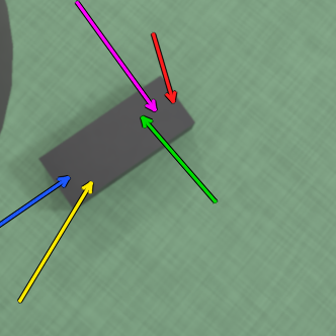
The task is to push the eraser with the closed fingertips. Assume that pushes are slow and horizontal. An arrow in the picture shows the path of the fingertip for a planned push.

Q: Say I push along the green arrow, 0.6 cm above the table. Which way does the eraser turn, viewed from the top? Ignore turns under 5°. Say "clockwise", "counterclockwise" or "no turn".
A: counterclockwise
